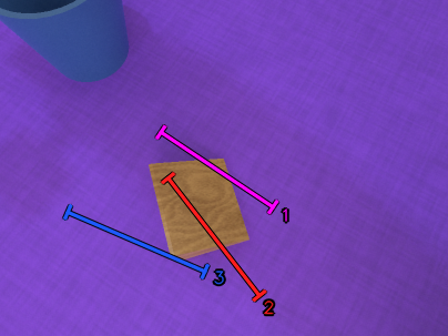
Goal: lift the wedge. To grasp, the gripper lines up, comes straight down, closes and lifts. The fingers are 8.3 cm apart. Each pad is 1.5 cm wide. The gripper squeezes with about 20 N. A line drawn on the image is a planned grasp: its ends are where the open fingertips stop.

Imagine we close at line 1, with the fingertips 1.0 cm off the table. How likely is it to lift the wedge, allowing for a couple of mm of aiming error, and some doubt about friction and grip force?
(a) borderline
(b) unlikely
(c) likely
b
